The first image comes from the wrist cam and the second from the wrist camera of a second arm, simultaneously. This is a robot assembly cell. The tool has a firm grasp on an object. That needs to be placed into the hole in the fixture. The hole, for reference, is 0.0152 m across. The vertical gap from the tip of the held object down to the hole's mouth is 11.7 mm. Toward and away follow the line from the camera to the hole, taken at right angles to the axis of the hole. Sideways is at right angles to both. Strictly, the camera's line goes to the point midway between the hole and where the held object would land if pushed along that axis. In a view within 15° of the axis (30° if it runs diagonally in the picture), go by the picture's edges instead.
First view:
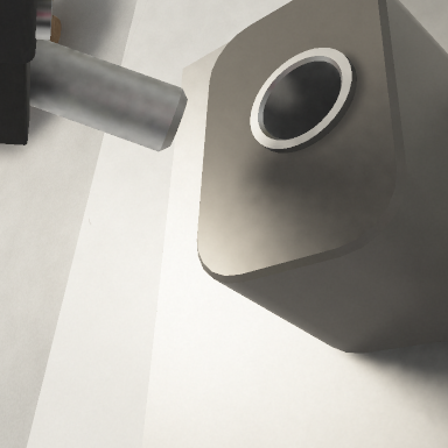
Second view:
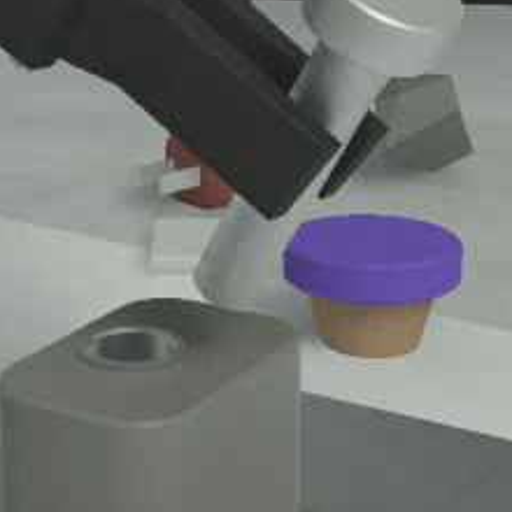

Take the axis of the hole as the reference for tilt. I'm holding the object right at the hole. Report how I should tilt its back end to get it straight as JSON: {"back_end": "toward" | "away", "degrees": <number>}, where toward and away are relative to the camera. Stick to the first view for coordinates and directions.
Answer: {"back_end": "toward", "degrees": 28}
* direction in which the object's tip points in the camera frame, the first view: [0.94, 0.34, -0.05]
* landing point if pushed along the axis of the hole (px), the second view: [221, 352]
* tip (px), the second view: [221, 290]

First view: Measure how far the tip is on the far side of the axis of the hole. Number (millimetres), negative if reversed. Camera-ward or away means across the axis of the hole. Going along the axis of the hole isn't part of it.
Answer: 5.7

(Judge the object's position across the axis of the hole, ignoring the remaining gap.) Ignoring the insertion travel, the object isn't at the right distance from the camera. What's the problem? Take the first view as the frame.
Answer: It's too far from the camera.
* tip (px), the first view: [178, 123]
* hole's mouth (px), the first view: [297, 97]

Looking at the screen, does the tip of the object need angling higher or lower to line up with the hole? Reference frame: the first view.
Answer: Lower

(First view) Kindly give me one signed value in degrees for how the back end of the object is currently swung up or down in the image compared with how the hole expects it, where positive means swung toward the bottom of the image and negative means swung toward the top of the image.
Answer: +18°
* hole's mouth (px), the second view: [130, 344]
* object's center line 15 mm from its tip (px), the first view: [96, 93]
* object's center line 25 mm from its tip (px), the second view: [277, 190]
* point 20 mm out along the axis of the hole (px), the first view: [220, 31]
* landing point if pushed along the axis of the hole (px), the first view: [222, 154]
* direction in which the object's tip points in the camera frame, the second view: [-0.27, 0.73, 0.63]

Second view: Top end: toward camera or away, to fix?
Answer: away

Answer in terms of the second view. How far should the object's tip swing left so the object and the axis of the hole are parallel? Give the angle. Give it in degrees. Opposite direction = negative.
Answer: -21

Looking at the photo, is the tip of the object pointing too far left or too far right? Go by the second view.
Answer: It's pointing too far left.
